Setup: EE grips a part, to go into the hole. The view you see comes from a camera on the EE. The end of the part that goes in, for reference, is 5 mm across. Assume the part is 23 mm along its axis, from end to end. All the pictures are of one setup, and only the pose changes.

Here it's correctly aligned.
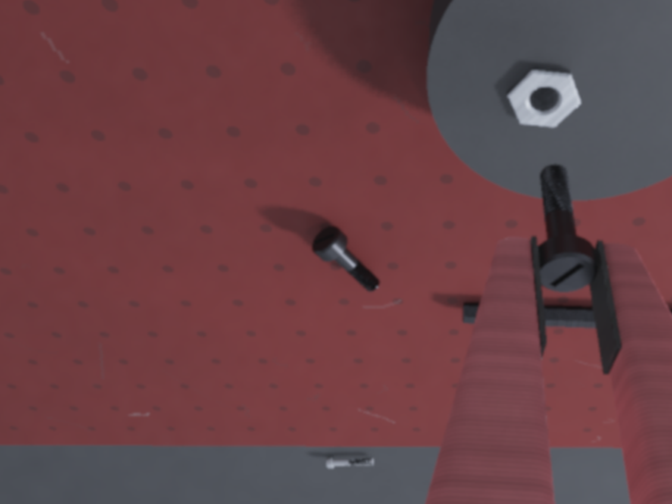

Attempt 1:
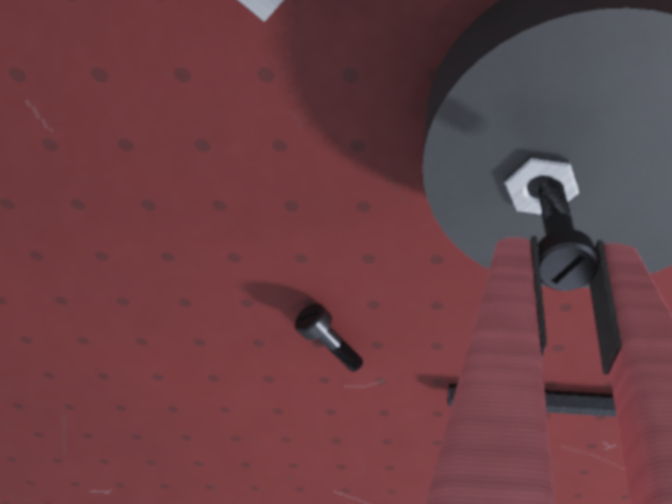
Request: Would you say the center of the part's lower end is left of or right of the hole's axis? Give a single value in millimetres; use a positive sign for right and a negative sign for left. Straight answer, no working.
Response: +1.6
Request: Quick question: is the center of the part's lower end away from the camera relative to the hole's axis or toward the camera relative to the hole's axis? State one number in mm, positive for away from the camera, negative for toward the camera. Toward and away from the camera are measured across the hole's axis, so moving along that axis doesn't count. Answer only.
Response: -5.0

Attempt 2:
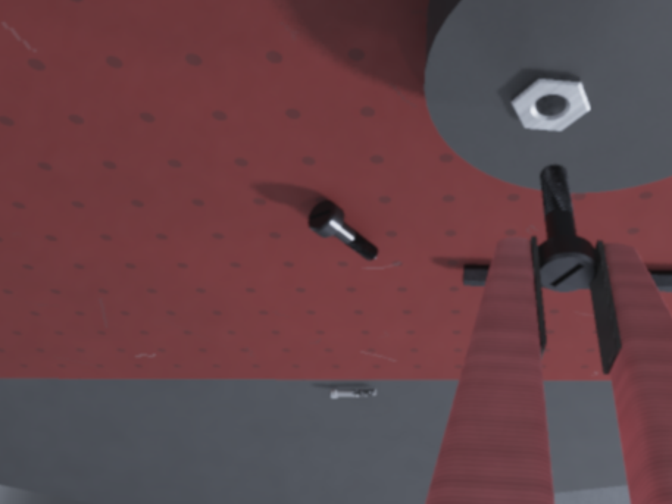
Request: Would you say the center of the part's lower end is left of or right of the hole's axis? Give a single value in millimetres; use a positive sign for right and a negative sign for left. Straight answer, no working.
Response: -0.5
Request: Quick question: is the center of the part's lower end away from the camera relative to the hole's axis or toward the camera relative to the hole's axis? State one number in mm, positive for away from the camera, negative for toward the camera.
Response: +2.7

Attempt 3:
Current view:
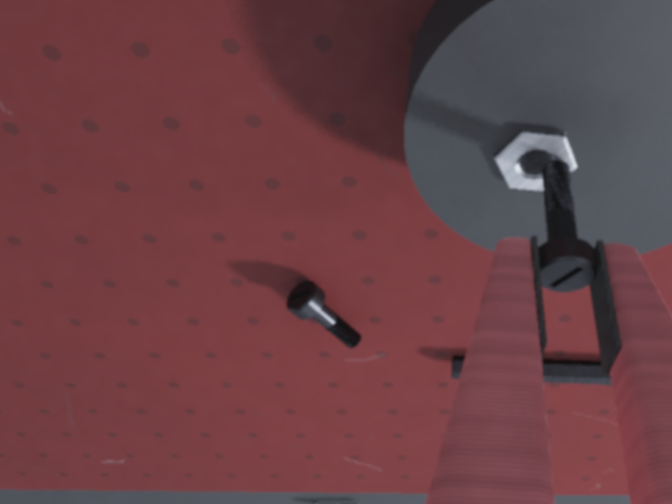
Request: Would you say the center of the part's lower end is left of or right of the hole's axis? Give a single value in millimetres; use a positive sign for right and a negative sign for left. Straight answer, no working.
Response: +3.3
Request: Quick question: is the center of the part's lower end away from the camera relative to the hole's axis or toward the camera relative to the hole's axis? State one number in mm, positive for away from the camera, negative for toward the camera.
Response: +1.3
